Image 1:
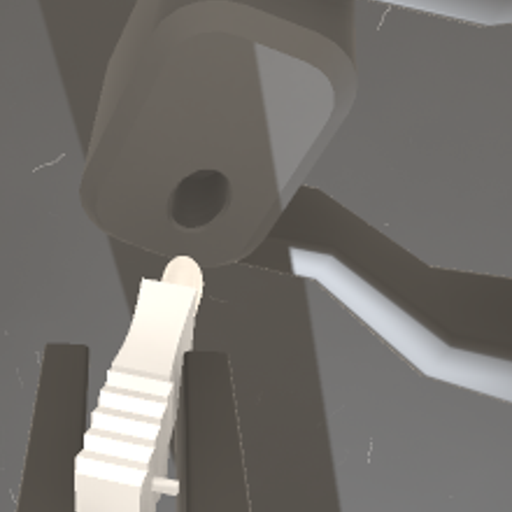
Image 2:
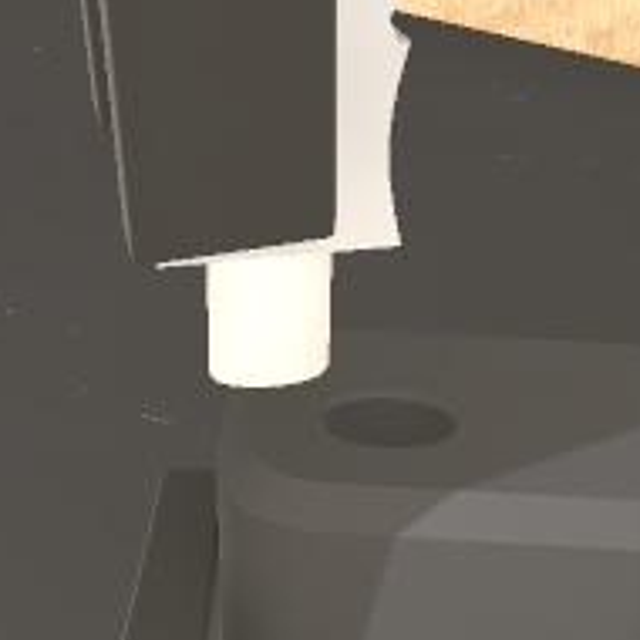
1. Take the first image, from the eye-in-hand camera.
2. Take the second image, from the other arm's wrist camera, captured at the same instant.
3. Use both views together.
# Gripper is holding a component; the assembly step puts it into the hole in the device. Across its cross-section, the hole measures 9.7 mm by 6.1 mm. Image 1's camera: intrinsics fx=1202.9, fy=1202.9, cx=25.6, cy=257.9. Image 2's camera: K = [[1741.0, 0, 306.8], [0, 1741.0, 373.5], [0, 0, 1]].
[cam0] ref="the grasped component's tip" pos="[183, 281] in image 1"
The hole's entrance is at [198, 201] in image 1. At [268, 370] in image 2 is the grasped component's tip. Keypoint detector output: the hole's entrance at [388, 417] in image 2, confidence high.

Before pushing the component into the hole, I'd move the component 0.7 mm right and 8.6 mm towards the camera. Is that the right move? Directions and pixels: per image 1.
No. Swing the component's back end 7 deg right and 3 deg away from the camera, pivoting on its tip. Twist it 20 deg clockwise, as seen from its back end. Then make that move, and push it straight in.
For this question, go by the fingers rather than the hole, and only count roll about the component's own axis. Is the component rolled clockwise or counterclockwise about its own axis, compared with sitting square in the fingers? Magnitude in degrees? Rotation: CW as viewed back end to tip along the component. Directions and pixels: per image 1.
Counterclockwise, 2 deg
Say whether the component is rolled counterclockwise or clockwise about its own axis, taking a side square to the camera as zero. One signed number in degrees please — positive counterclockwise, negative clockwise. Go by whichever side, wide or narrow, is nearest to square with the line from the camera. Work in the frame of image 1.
+10
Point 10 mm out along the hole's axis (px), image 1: [192, 259]
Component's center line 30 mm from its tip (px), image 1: [124, 468]
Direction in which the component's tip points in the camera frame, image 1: [0.30, -0.62, 0.72]
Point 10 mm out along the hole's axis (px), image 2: [392, 299]
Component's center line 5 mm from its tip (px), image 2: [269, 305]
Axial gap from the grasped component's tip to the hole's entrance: 5.0 mm
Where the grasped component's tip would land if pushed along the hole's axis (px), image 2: [270, 428]
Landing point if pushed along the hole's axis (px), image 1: [186, 253]
